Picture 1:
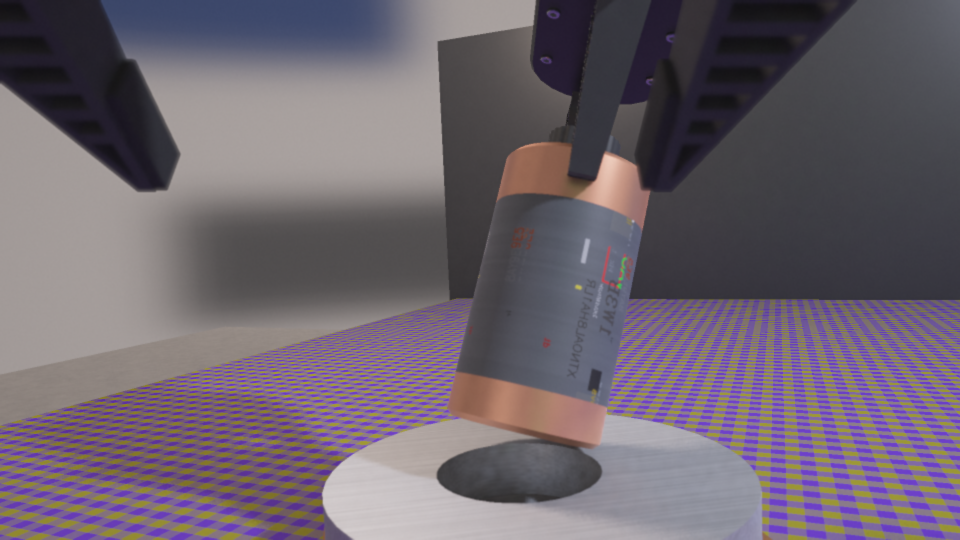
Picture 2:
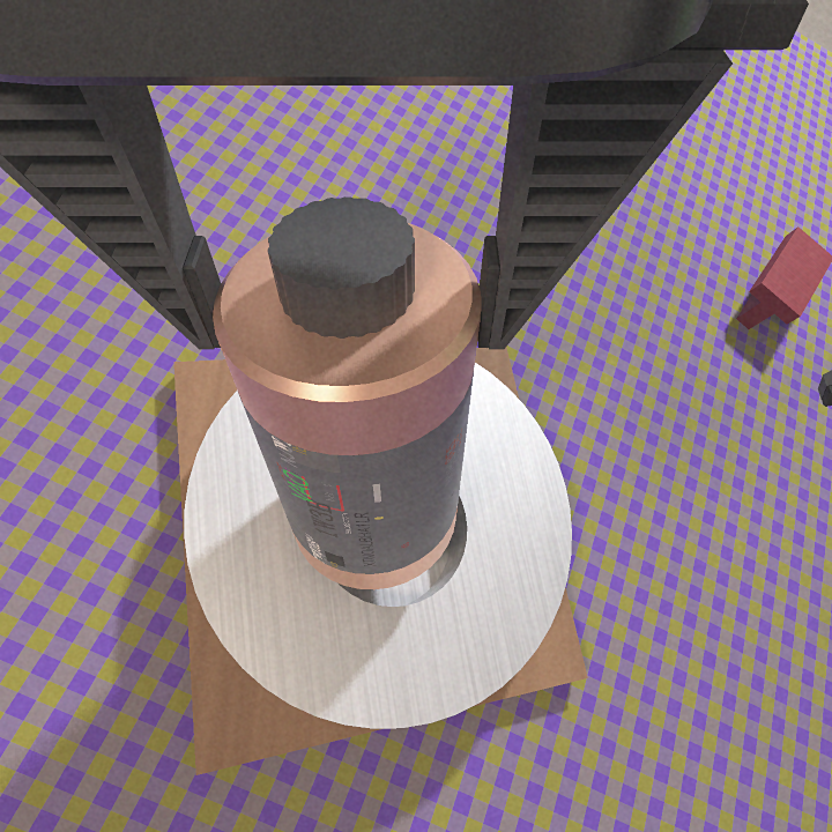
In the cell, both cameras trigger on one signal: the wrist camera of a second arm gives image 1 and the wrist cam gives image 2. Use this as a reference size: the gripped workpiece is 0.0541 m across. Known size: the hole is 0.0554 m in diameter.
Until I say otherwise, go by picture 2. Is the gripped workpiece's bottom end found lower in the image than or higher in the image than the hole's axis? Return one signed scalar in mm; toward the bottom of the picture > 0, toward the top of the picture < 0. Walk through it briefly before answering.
Leading end at [374, 512], hole at [393, 524]
Gap along the axis ≈ 10.3 mm
Pushed straight in, it lands at [369, 518]
Its miss has a component of 5.0 px toward the top of the picture
Scale that way ≈ 2.84 px/mm
Offset = 5.0 / 2.84 = 1.8 mm
Answer: -1.8
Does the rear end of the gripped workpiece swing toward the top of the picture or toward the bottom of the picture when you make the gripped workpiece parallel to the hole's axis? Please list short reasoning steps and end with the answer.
Leading end at [374, 512]
50 mm back along its center line: [364, 425]
If it were straight, that would be at [413, 474]
The difference has a component of 49.1 px toward the top of the picture
At about 3.65 px/mm, that's 49.1 / 3.65 = 13.5 mm
Its rear end leans asin(13.5 / 50) = 16° that way, so its leading end points toward the bottom of the picture
Answer: Down
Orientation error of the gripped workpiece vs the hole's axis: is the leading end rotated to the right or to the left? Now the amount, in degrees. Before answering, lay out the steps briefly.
Leading end at [374, 512]
50 mm back along its center line: [364, 425]
If it were straight, that would be at [413, 474]
The difference has a component of 46.9 px to the left
At about 3.75 px/mm, that's 46.9 / 3.75 = 12.5 mm
Its rear end leans asin(12.5 / 50) = 14° that way, so its leading end points to the right
Answer: Right, 14 deg
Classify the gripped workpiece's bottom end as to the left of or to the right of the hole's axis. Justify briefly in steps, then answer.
Leading end at [374, 512], hole at [393, 524]
Gap along the axis ≈ 10.3 mm
Pushed straight in, it lands at [369, 518]
Its miss has a component of 24.2 px to the left
Scale that way ≈ 2.79 px/mm
Offset = 24.2 / 2.79 = 8.7 mm
Answer: Left
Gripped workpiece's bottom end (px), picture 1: [521, 431]
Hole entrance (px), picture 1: [518, 469]
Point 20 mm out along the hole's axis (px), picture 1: [516, 411]
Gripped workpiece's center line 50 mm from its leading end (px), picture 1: [551, 293]
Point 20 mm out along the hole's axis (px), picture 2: [407, 513]
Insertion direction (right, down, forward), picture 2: [-0.26, 0.34, 0.90]
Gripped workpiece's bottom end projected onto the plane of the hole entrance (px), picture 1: [522, 460]
